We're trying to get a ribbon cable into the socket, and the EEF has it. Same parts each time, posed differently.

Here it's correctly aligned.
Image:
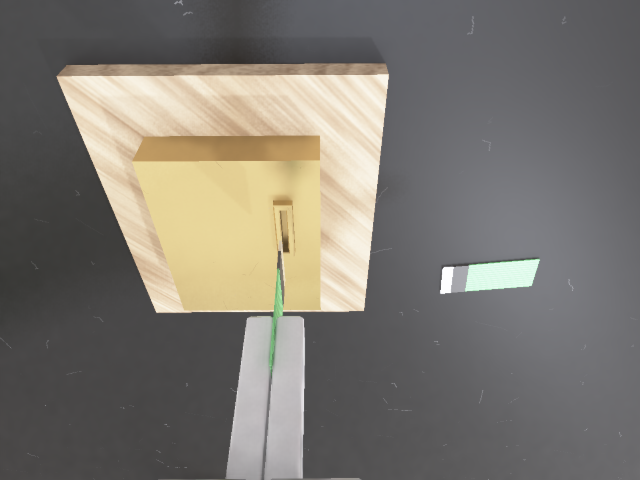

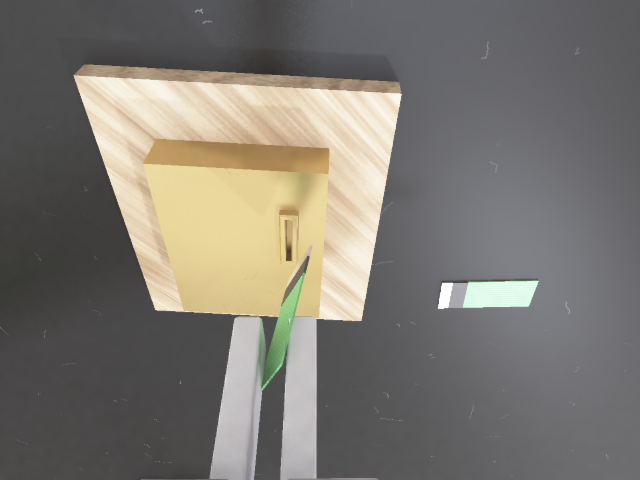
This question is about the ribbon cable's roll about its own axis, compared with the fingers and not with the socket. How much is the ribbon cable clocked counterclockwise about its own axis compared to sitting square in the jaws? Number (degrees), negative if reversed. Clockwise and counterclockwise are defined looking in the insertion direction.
-24
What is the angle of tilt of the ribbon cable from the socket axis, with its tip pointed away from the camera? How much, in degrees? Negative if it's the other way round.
1
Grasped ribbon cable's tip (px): (300, 263)

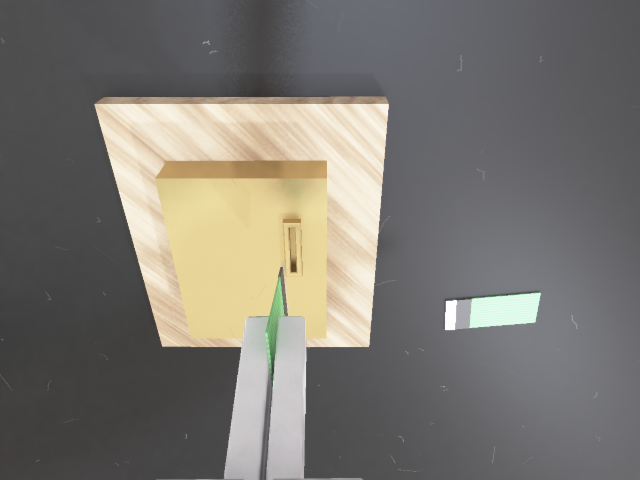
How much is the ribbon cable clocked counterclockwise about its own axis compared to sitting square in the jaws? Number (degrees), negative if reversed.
4
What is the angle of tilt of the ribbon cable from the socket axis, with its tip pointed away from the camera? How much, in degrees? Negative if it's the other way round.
13
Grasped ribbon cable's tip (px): (285, 286)

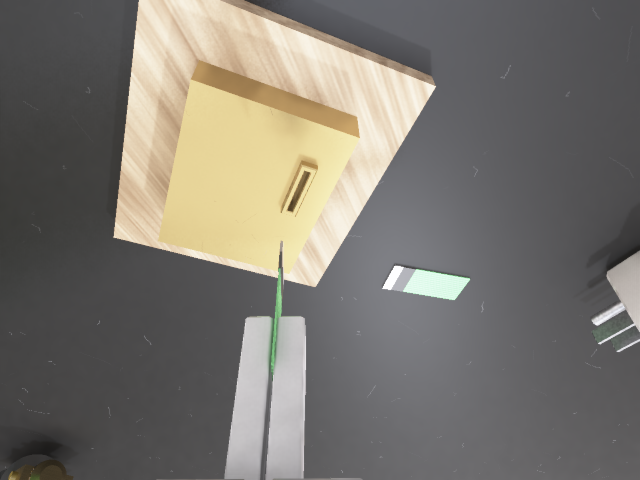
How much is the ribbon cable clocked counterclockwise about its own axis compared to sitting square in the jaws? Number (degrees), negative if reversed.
-3
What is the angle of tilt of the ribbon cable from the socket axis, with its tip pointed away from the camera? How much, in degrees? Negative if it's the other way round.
1
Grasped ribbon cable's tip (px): (282, 261)

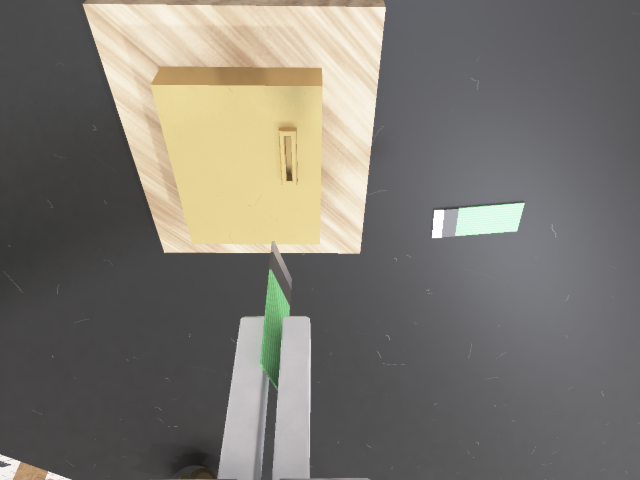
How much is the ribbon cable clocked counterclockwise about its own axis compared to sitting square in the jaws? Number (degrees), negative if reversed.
14
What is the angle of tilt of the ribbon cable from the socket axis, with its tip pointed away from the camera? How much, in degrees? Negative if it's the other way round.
0
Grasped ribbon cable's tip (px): (282, 260)

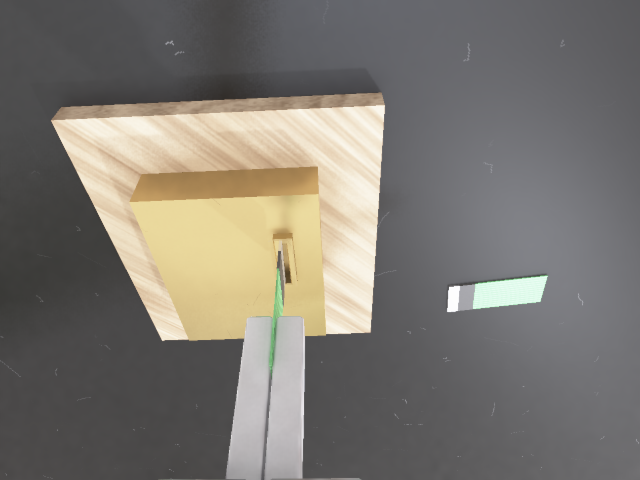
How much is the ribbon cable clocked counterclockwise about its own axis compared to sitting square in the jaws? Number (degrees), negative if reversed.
0
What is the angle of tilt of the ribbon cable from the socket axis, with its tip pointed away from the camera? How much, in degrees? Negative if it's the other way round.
0
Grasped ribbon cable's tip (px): (282, 260)

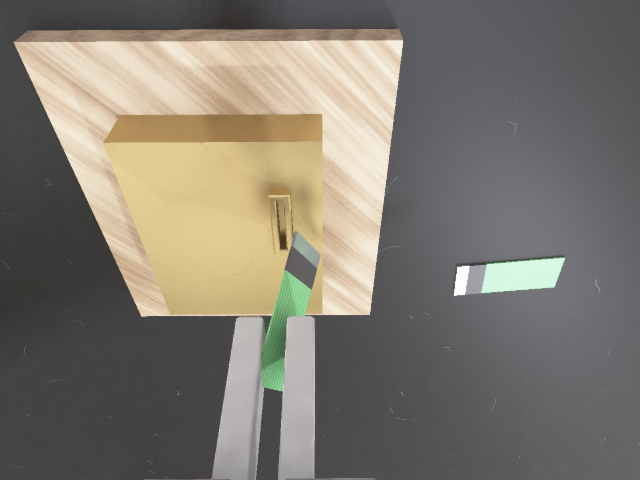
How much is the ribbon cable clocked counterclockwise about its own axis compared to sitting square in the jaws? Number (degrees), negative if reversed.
21
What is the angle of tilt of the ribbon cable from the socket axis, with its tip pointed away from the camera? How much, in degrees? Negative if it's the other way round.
-28
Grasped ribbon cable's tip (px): (308, 243)
